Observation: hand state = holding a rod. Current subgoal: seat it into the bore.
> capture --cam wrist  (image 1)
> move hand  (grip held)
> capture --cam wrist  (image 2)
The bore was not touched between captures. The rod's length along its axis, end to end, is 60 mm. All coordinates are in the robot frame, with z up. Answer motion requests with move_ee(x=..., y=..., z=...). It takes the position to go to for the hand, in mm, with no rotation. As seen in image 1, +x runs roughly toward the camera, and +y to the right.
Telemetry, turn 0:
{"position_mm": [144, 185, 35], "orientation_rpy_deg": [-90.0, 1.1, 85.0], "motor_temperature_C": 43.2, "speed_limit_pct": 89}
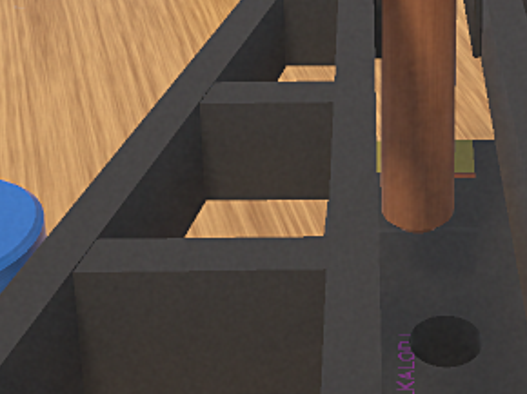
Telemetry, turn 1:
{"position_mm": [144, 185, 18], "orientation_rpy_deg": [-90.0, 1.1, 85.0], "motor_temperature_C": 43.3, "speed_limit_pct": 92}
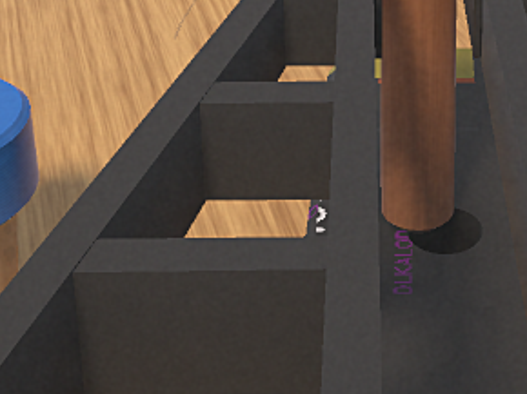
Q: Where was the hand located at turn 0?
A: [144, 185, 35]
